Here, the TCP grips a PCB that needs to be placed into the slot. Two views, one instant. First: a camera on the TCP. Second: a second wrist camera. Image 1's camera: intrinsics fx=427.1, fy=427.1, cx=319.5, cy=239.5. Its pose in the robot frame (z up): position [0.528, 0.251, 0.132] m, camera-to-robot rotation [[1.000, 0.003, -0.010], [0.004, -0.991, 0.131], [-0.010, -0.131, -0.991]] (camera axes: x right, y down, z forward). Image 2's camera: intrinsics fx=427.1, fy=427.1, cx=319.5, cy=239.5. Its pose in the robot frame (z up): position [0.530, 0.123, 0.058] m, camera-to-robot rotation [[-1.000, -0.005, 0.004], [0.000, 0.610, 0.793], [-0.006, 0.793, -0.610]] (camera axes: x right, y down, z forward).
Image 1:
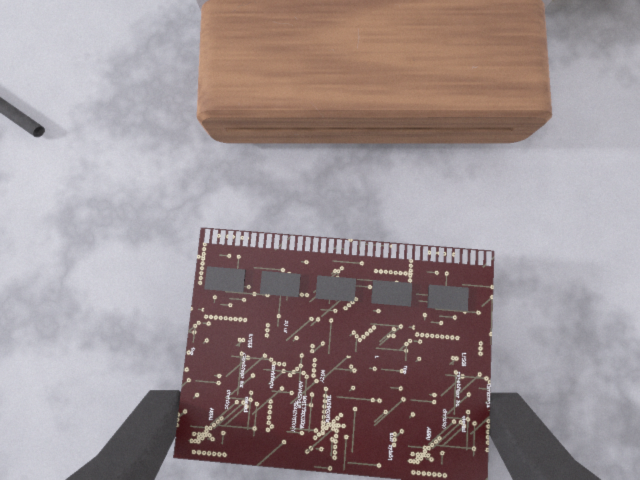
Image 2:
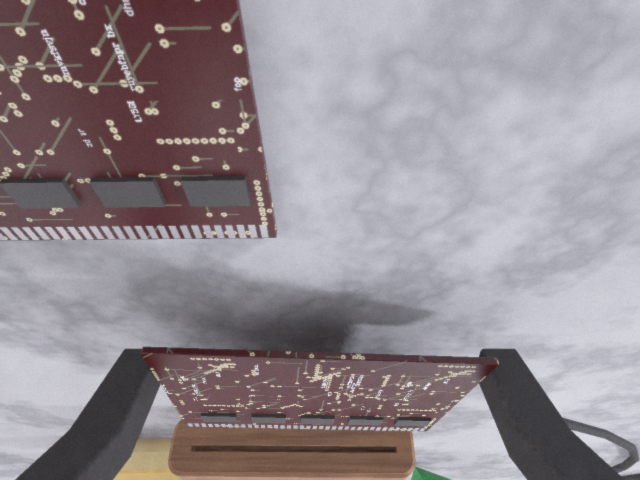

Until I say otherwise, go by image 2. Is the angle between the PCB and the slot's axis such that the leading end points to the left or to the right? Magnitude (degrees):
4° left
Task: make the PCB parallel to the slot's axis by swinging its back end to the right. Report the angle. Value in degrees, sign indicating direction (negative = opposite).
-4
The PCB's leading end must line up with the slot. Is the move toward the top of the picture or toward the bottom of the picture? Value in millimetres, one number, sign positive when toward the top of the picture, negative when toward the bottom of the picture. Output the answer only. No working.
-0.5
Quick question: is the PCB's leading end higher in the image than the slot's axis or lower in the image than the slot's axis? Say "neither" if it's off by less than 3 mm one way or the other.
neither
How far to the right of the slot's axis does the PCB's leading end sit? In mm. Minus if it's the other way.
6.2
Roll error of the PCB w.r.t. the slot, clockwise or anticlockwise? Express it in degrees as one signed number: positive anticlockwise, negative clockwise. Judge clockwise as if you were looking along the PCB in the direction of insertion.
0
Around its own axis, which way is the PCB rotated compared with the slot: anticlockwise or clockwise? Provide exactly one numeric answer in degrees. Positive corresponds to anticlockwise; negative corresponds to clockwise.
0
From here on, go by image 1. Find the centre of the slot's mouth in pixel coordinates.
(368,129)
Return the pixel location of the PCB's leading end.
(346,239)
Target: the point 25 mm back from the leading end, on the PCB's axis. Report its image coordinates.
(338,337)
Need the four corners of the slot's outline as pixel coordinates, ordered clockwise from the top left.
(229,127), (509,127), (506,130), (231,130)
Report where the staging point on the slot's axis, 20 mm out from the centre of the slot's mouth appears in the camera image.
(369,203)
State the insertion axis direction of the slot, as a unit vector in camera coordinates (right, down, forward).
[0.00, -0.99, 0.13]
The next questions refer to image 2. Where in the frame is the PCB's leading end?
(309,426)
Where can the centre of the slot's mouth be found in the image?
(293,448)
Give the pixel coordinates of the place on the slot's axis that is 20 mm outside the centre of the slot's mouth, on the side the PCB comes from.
(291,435)
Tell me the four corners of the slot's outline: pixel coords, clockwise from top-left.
(195,445), (393,446), (393,452), (193,451)
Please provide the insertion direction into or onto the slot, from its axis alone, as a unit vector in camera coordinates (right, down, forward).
[0.00, 0.61, 0.79]
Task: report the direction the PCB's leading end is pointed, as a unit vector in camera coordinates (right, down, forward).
[-0.08, 0.61, 0.79]
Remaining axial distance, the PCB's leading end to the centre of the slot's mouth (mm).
29.3 mm
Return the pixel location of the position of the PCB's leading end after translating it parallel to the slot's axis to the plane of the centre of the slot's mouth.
(310,447)
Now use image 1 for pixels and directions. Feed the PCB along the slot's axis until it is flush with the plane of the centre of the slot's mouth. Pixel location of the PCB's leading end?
(345,130)
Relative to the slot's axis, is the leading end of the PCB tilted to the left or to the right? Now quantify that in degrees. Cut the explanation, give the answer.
4° right
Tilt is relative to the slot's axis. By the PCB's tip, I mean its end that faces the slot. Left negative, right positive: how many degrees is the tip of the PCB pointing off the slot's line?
4°
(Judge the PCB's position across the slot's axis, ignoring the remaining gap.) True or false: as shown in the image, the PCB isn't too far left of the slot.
False
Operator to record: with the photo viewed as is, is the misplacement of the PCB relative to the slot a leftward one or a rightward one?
Leftward
